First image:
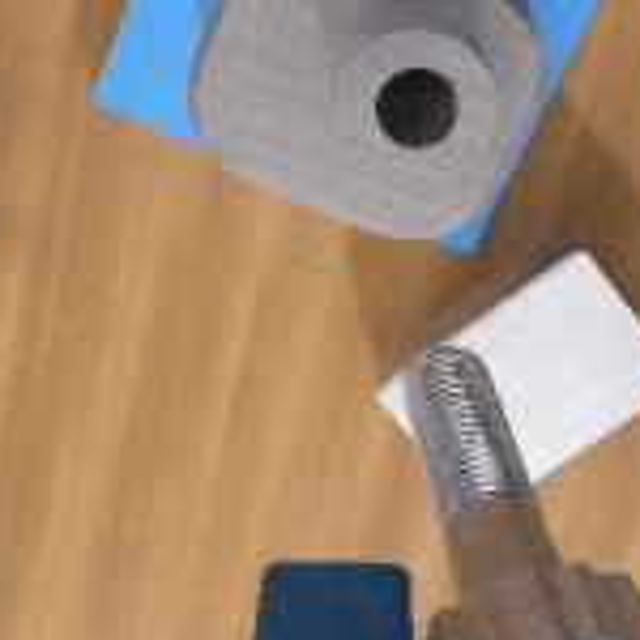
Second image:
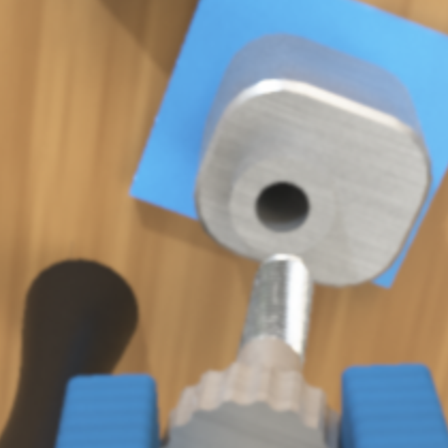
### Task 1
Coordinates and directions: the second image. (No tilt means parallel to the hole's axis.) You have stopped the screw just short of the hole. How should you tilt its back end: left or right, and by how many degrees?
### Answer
Right, 4°
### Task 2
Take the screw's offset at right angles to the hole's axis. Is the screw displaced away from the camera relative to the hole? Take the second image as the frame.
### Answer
No
